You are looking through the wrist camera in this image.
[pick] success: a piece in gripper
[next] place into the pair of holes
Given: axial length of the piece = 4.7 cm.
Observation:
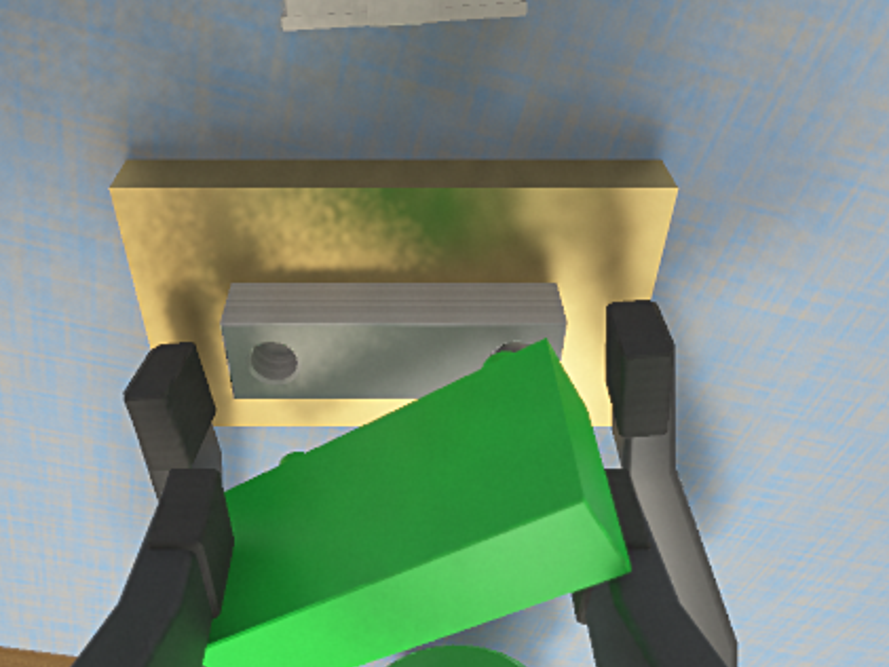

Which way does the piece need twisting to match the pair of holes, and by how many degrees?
Clockwise, 32°

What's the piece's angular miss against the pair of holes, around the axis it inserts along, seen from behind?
32 degrees counterclockwise

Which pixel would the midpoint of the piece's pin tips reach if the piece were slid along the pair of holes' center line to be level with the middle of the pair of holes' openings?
(397, 398)

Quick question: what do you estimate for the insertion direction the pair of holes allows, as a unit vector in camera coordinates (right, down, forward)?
[0.00, -0.69, 0.73]

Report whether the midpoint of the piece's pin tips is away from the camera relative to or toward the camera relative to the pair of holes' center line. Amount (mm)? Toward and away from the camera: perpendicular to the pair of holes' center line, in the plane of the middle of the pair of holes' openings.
Away, 8.8 mm

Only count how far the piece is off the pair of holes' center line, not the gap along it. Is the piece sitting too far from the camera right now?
Yes

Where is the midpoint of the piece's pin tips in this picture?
(396, 419)

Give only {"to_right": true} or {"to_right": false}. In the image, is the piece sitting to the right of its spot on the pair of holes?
{"to_right": true}

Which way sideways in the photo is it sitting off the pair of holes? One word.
right

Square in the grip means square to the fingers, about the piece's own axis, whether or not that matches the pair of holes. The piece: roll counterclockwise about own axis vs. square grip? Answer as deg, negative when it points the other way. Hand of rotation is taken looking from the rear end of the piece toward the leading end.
32

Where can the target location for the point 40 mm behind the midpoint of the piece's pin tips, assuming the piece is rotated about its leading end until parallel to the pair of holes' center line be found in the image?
(396, 579)

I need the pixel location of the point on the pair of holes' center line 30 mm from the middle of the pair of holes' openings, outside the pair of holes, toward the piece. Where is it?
(393, 468)

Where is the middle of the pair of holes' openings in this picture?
(394, 363)

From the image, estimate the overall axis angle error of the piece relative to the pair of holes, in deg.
0 deg
